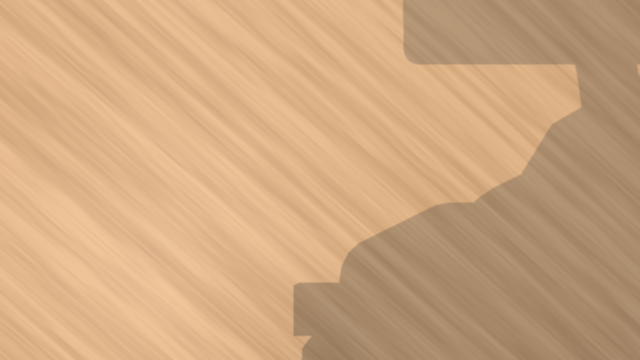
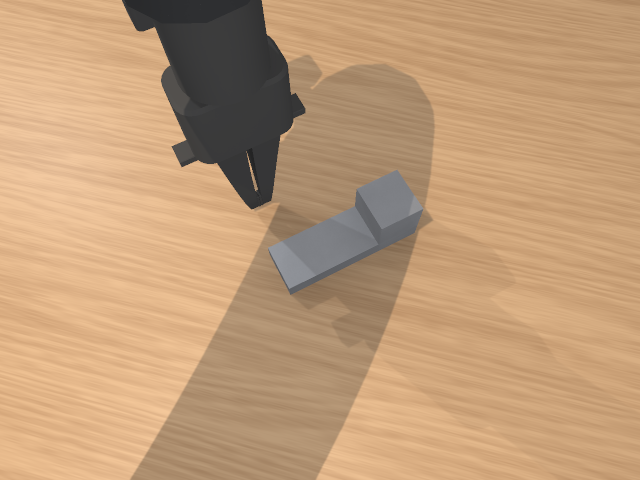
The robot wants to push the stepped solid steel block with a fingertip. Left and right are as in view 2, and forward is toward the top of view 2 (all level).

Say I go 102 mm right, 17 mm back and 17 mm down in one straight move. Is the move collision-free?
No
